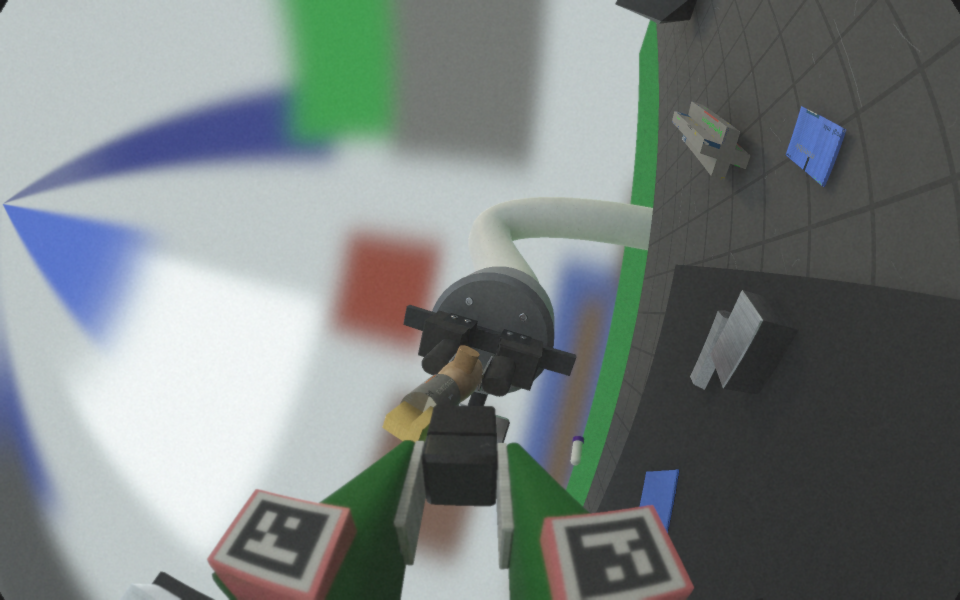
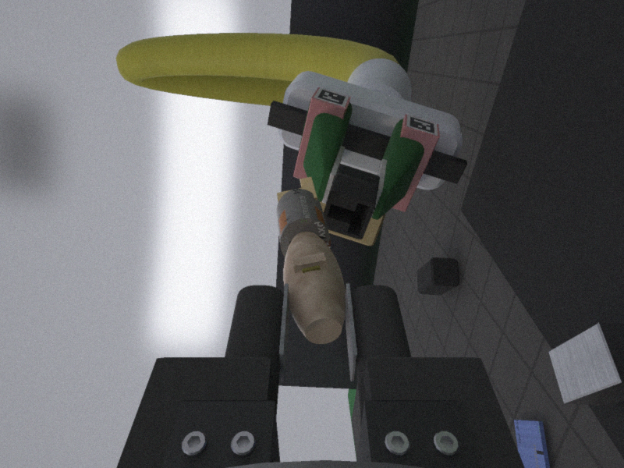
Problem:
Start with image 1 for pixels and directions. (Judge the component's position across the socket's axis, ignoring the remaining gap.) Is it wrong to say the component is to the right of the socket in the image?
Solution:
Yes
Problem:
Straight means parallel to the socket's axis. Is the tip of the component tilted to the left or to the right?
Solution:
The tip is tilted to the left.
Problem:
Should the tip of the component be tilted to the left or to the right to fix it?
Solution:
The tip should be tilted to the right.
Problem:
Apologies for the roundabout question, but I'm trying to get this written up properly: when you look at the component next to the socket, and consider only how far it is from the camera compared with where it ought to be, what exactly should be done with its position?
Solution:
Move it closer to the camera
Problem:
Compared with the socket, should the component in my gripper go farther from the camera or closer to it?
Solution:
It should go closer to the camera.
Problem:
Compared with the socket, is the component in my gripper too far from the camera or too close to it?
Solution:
It's too far from the camera.
